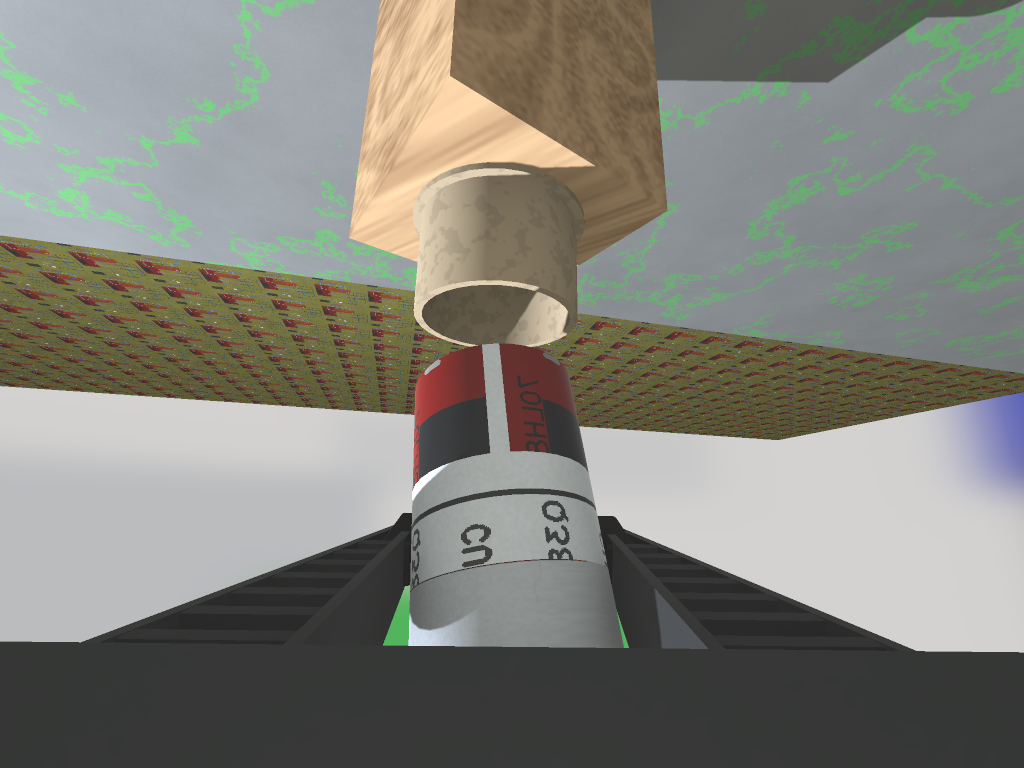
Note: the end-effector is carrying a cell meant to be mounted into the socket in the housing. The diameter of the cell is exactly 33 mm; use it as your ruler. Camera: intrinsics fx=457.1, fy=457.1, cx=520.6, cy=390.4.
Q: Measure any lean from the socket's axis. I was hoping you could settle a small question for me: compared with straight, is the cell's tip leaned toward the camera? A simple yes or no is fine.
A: No

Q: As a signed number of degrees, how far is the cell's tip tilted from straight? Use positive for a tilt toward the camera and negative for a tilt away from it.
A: -19°

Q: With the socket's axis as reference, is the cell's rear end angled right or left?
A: right

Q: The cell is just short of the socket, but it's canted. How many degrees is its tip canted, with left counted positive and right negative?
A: +6°

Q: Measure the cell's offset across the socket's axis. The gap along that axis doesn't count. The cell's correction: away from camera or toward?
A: Away from the camera.

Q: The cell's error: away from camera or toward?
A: Toward the camera.
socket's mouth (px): [496, 320]
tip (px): [493, 391]
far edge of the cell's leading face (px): [494, 428]
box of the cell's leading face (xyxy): [415, 342, 569, 429]
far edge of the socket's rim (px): [495, 346]
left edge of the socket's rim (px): [422, 317]
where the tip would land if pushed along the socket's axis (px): [496, 317]
